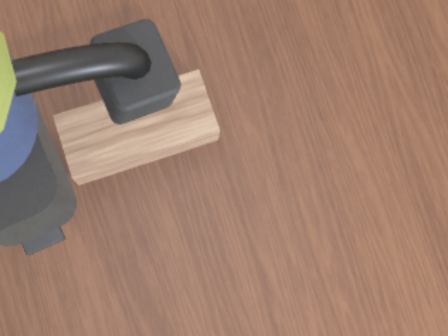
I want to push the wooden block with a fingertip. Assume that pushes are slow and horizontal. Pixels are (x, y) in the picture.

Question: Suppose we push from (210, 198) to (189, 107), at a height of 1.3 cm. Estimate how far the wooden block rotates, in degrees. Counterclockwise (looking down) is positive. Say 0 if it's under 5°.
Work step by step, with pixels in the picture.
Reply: In the picture, it goes mostly up.
The center of mass is at (137, 128).
The push's line passes right of the center of mass.
Pushing up, right of the center of mass, turns it counterclockwise.
Answer: 32
